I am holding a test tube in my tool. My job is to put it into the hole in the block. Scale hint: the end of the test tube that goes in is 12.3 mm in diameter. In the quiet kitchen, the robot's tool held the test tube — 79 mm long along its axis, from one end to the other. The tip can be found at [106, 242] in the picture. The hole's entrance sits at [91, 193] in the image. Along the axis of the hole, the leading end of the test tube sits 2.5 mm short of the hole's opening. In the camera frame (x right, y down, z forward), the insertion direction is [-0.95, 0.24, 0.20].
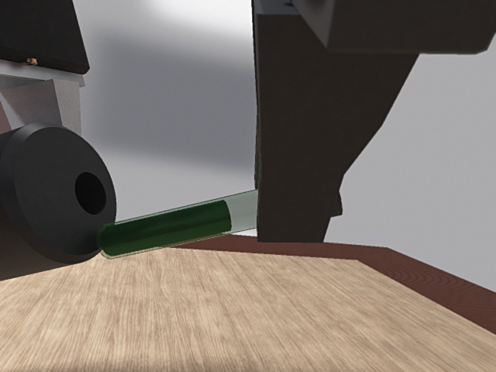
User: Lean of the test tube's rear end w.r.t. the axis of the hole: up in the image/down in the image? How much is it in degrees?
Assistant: 1 degree down
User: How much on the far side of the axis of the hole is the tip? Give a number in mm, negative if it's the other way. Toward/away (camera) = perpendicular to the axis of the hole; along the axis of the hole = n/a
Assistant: -2.2
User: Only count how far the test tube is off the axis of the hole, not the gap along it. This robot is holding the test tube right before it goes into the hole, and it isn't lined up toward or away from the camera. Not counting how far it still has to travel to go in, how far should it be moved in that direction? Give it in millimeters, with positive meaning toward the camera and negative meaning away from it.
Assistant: -2.2 mm
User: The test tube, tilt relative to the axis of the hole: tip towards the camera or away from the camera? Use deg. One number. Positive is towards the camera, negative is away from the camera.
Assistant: 3
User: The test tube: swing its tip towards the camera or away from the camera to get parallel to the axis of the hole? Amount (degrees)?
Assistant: 3 degrees away
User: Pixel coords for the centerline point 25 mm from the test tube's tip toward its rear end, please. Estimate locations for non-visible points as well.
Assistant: [173, 227]
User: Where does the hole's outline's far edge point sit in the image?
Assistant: [105, 191]
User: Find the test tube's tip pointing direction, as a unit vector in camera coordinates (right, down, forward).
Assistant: [-0.96, 0.23, 0.14]
